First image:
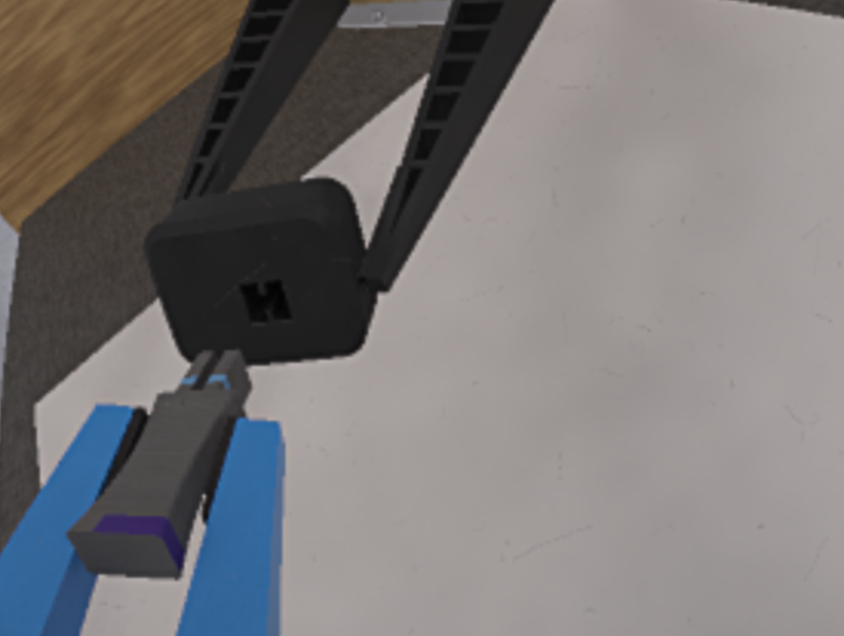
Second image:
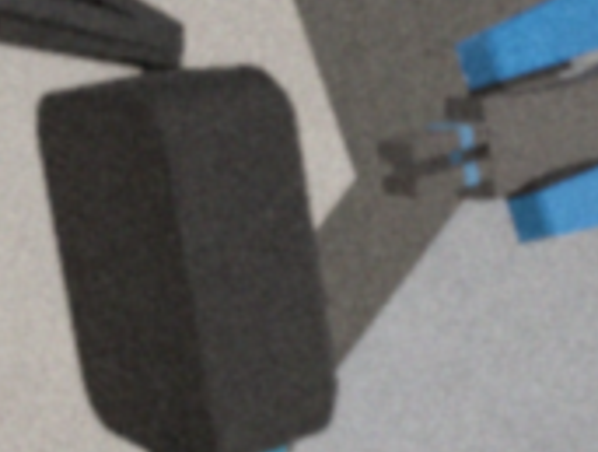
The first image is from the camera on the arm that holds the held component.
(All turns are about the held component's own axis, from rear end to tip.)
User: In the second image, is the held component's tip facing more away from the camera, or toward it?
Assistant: Toward
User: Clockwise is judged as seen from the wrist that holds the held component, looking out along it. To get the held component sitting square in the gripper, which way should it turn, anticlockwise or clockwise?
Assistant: Clockwise
